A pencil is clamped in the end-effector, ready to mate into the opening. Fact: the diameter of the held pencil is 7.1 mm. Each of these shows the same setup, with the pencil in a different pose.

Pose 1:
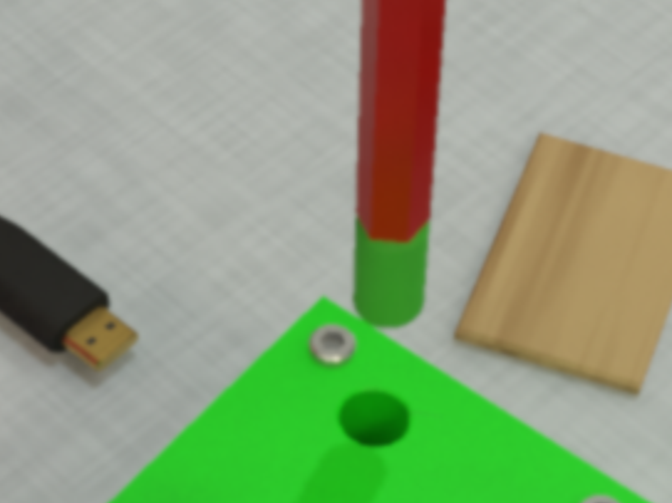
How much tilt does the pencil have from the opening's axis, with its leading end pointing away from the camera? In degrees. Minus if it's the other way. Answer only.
4
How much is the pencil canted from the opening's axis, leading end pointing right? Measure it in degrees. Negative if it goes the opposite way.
3
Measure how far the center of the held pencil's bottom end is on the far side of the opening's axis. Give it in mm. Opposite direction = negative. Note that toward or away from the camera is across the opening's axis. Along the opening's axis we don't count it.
-1.4
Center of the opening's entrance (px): (374,416)

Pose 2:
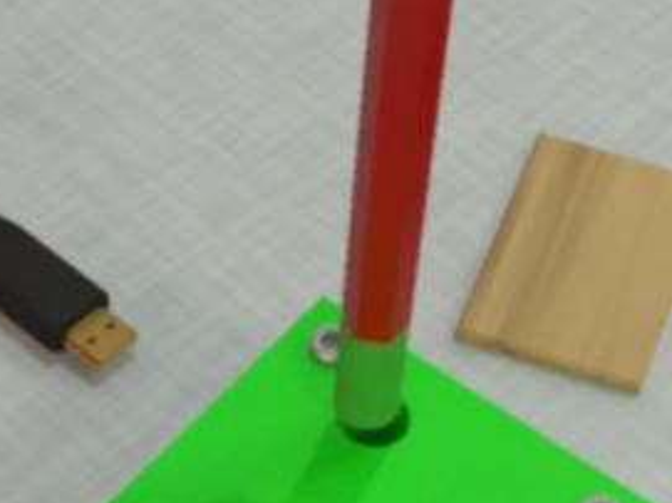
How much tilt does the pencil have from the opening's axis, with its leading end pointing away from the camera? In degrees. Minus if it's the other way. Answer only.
-2
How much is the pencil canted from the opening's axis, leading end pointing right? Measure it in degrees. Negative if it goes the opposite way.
1
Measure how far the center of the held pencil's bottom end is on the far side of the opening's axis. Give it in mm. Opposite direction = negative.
-1.6
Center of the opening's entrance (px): (374,416)

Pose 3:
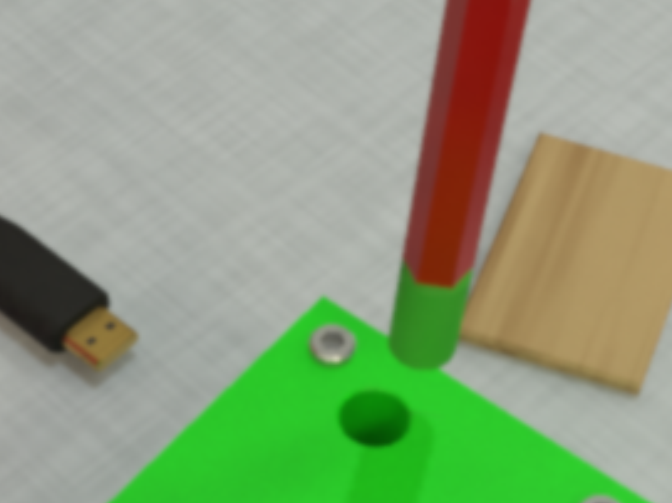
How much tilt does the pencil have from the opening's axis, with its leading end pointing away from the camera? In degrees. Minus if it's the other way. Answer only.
2
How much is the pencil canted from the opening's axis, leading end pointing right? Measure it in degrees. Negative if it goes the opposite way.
-1
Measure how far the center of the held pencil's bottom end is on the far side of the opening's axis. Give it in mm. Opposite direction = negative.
1.3
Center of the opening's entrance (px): (374,416)

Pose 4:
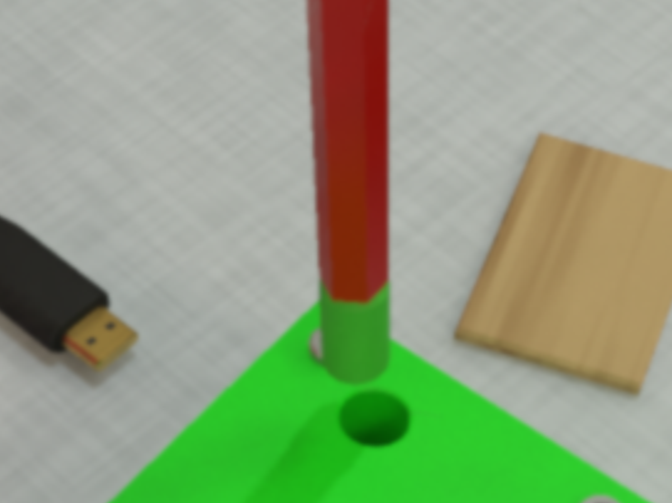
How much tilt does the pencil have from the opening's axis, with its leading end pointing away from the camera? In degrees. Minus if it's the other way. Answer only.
2
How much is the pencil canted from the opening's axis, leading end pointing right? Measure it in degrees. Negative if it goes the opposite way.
5
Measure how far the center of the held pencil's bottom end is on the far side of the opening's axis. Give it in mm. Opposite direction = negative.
0.5
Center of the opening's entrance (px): (374,416)

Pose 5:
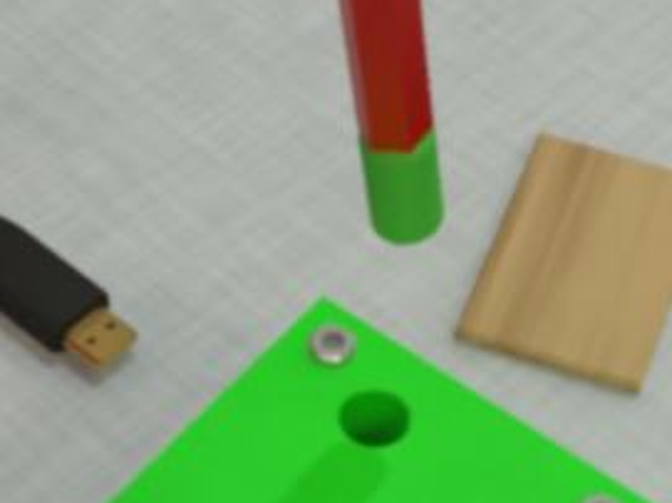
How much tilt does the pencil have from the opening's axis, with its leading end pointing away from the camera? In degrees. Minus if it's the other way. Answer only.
5
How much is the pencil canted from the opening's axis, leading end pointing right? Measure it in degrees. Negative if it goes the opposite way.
10
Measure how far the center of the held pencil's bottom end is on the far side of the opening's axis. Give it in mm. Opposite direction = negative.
1.4
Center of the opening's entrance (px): (374,416)

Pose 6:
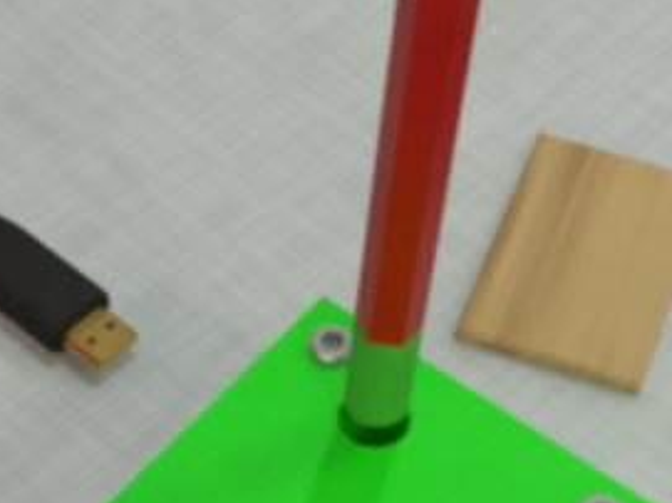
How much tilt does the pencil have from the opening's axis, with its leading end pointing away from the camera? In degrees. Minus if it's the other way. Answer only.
1
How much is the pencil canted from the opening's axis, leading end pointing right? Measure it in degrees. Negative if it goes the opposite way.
0
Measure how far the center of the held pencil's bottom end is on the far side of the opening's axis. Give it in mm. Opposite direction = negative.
0.0
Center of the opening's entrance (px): (374,416)

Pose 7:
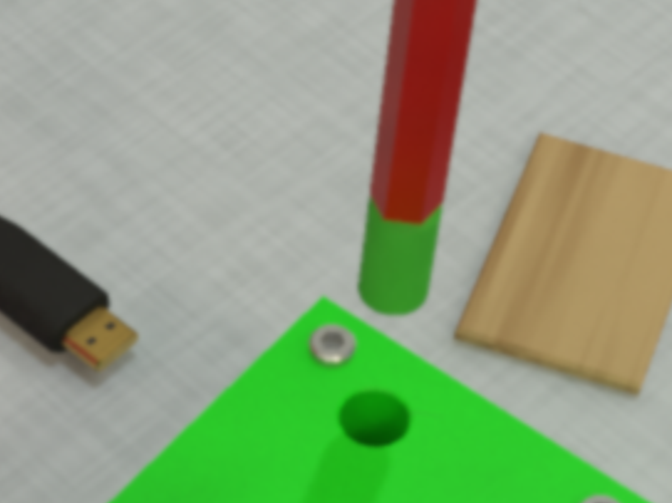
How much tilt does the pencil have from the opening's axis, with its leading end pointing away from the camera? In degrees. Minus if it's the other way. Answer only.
0
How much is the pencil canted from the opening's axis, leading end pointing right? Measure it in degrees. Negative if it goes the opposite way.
0
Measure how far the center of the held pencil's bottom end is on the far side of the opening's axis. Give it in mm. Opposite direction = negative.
0.0
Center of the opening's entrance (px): (374,416)

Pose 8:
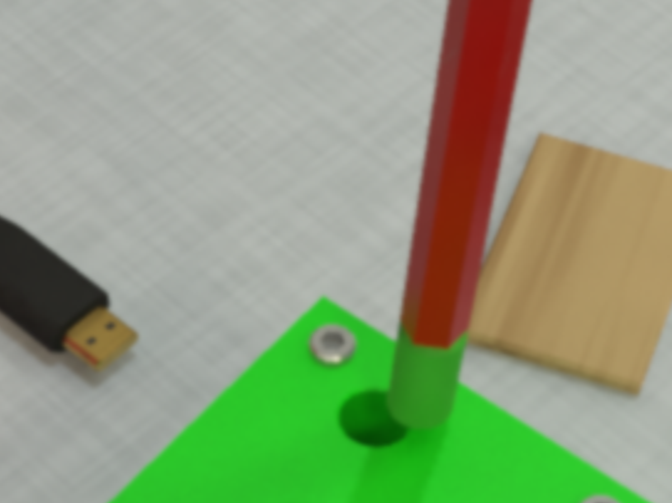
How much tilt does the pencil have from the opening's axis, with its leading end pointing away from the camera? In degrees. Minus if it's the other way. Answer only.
0
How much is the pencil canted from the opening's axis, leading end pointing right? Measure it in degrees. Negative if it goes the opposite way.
0
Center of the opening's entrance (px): (374,416)
